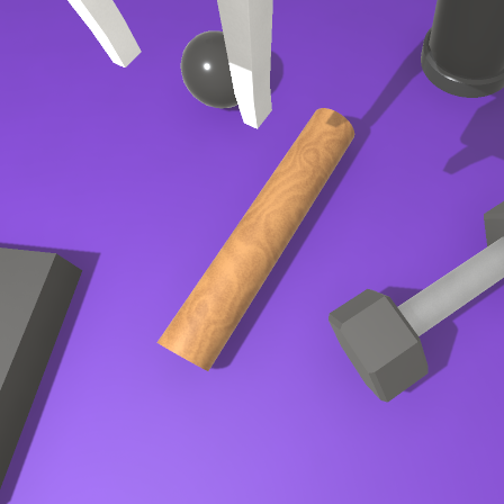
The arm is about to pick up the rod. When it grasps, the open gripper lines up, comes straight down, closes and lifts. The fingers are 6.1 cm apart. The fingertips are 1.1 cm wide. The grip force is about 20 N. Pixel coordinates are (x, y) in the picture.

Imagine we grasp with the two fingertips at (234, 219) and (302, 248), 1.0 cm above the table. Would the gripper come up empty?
No.
